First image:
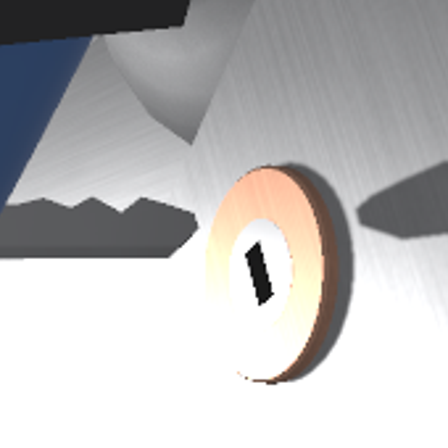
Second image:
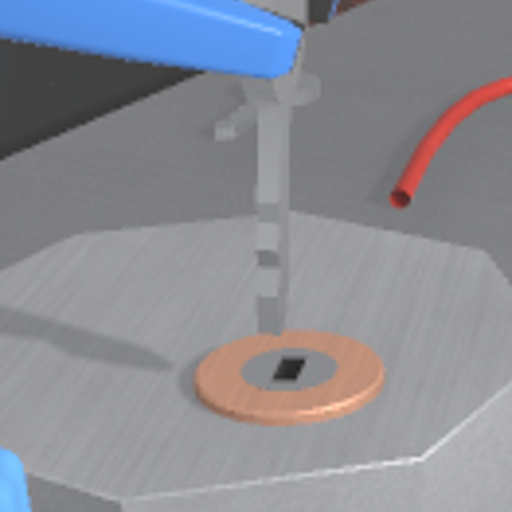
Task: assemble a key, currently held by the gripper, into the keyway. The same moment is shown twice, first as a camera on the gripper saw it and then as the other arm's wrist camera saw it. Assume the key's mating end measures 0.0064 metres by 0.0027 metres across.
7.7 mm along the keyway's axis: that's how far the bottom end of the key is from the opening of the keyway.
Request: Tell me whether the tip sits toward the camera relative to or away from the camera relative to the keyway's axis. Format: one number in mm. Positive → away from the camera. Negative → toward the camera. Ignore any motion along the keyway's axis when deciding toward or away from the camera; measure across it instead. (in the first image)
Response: +2.1
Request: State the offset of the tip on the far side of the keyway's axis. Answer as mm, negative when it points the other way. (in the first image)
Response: +2.1
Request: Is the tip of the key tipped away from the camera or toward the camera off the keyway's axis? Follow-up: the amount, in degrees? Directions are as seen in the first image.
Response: 2° toward
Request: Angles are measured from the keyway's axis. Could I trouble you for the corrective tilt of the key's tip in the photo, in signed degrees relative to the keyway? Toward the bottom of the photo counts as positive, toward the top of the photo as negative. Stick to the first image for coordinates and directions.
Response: +3°
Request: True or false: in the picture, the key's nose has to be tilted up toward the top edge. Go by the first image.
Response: False
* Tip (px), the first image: [191, 226]
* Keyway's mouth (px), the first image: [259, 273]
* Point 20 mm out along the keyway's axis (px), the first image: [98, 265]
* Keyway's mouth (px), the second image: [289, 369]
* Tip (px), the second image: [271, 331]
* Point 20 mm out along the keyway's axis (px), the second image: [280, 223]
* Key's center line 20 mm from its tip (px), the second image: [272, 177]
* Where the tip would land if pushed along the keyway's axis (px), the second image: [274, 387]
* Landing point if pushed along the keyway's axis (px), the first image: [251, 230]
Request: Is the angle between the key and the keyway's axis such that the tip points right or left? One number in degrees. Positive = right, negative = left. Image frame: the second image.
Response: -4
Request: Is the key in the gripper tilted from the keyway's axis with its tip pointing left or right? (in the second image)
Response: Left
